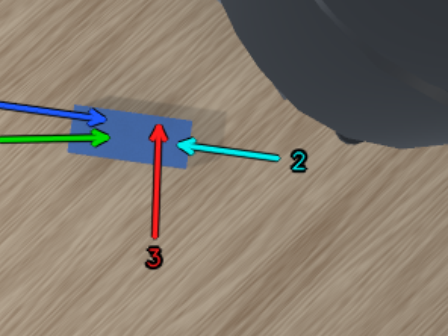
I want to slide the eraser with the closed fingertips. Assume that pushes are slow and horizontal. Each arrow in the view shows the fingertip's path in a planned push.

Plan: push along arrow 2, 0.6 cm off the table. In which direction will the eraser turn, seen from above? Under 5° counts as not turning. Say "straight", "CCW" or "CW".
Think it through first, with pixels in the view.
The push goes from (277, 158) to (180, 144).
In the view, it goes mostly left.
The center of mass is at (130, 137).
The push's line passes through the center of mass.
Pushing left, through the center of mass, slides it with almost no turn.
Answer: straight
